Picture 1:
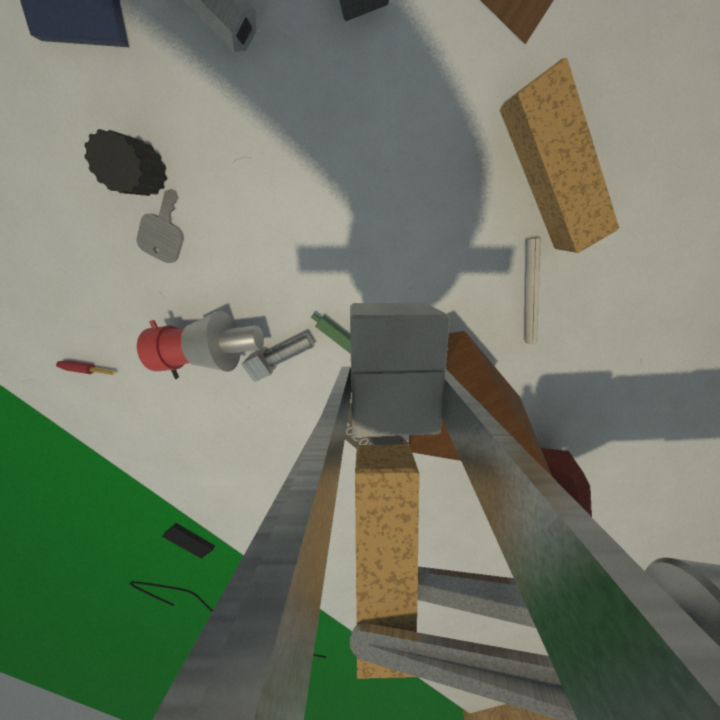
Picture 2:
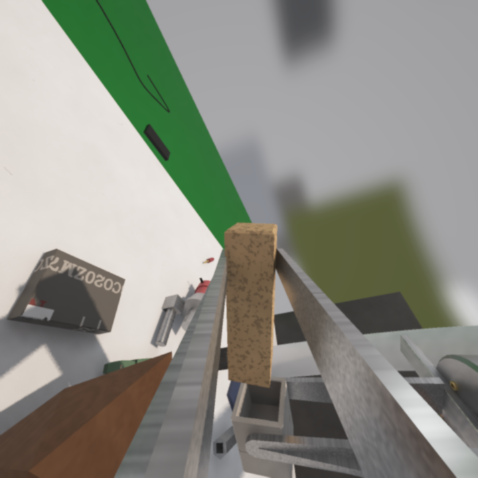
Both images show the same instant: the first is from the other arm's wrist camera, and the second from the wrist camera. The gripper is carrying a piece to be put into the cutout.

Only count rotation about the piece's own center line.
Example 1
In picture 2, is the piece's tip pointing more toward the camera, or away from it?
Away

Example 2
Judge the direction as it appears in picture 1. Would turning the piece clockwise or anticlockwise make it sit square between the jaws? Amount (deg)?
14° clockwise

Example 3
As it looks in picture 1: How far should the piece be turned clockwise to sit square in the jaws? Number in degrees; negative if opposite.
14

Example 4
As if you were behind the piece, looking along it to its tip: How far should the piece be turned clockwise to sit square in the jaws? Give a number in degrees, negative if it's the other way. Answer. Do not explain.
-14

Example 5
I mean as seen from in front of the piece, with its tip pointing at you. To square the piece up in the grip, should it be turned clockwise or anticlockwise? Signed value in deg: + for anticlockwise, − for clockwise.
-14
